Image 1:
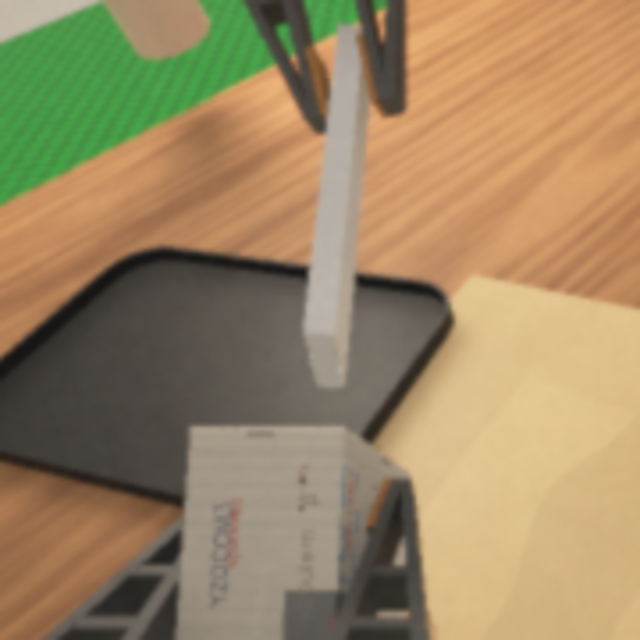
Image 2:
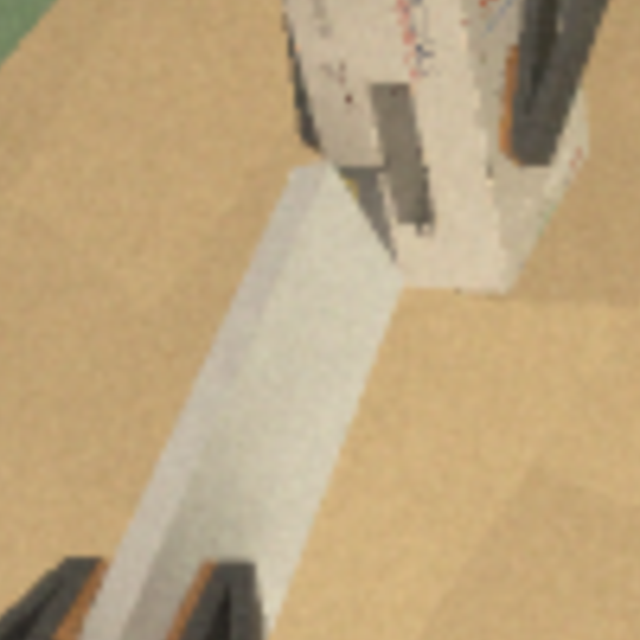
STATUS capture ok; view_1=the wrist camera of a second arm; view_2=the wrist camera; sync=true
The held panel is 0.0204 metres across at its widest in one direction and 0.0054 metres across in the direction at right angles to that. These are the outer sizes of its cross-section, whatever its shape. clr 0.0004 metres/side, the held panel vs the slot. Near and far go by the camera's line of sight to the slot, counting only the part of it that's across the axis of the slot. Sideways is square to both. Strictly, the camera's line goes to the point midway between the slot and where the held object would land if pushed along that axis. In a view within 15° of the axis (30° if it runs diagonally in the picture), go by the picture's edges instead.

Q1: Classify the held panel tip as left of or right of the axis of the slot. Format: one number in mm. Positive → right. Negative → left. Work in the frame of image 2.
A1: 0

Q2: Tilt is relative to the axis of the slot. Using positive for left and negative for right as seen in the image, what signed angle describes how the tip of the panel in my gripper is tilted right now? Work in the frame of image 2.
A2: 10°

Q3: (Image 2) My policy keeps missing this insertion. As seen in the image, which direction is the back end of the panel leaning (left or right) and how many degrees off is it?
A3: Right, 10 degrees
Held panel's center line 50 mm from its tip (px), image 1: (345, 158)
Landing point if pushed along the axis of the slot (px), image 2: (400, 159)
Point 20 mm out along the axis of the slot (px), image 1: (325, 351)

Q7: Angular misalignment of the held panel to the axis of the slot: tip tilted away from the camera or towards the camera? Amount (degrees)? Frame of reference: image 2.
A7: Towards, 8°

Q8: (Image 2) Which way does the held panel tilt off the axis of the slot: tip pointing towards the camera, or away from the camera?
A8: Towards
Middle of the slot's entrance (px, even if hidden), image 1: (320, 453)
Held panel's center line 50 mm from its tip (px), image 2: (222, 535)

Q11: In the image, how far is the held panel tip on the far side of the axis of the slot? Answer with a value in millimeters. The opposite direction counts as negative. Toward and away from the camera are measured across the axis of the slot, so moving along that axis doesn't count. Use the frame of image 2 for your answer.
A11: 0
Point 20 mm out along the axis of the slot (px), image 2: (345, 232)

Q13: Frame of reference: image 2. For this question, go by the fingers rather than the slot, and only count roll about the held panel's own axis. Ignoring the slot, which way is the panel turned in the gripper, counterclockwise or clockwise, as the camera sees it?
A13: It's turned counterclockwise in the gripper.

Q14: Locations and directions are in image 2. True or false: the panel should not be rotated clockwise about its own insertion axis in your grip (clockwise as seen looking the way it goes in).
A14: False
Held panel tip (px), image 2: (351, 224)
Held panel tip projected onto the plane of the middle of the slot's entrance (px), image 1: (320, 453)
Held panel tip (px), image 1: (325, 362)
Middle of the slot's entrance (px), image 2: (400, 159)

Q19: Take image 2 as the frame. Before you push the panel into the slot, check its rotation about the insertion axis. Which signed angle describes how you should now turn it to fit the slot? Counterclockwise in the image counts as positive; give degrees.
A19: -12°

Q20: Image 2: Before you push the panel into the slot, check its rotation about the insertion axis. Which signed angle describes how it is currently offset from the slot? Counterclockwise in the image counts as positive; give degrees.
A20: +12°

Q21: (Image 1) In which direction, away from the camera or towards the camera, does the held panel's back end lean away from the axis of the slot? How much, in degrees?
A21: Away, 13°
